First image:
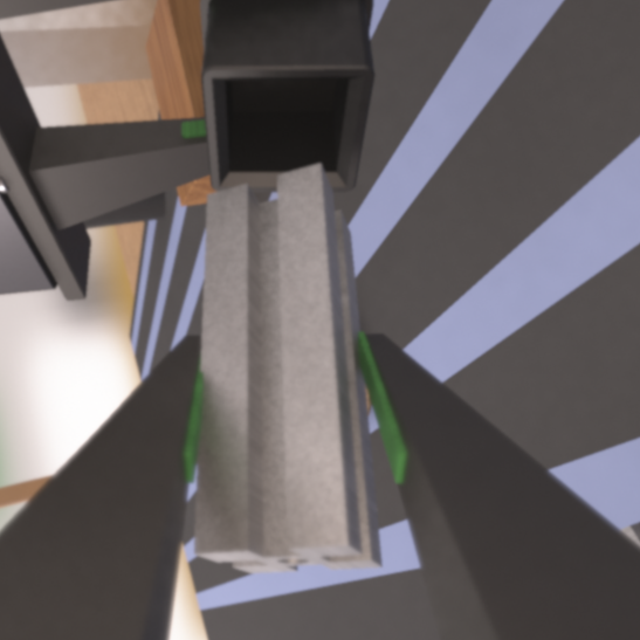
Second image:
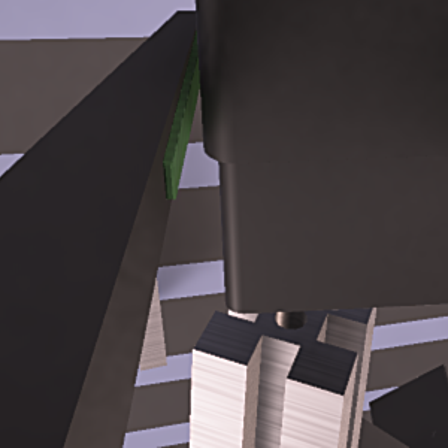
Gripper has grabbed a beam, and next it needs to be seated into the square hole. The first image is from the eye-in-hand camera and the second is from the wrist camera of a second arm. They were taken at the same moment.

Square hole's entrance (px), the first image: x=284, y=137
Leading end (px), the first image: x=282, y=214
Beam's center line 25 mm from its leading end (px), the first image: x=286, y=339
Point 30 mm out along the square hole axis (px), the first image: x=286, y=269
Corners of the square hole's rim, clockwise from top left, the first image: x=224, y=87, x=350, y=87, x=337, y=179, x=229, y=179
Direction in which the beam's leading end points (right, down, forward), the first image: [0.01, -0.88, 0.47]
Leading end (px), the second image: x=291, y=317
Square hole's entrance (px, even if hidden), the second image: x=337, y=234
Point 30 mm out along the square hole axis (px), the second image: x=335, y=408
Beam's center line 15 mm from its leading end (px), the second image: x=284, y=400
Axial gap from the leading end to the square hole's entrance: 13.0 mm
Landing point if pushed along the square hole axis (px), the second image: x=290, y=237
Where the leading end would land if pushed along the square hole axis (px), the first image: x=281, y=162
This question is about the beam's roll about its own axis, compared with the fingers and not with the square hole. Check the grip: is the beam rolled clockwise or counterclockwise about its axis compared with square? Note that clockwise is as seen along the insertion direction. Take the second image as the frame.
Counterclockwise
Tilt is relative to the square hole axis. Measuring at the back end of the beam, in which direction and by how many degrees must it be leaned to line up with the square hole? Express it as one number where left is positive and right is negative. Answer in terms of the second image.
-5°
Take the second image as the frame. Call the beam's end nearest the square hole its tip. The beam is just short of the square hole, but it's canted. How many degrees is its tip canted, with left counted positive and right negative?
-5°
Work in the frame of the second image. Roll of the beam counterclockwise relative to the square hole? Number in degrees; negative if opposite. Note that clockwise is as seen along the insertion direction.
21
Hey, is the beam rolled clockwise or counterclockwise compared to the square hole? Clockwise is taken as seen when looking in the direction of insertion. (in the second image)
Counterclockwise
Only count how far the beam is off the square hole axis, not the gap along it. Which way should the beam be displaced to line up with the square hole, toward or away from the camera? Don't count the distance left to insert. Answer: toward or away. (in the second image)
away
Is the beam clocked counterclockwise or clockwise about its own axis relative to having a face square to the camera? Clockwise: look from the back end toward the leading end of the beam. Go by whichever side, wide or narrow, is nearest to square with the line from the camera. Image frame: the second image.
Counterclockwise
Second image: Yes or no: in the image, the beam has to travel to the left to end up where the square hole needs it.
No
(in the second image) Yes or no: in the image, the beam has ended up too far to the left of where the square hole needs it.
Yes
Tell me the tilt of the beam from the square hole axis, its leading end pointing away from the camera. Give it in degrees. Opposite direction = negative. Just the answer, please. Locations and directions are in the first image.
-4
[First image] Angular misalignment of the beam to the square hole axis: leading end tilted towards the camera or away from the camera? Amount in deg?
4° towards
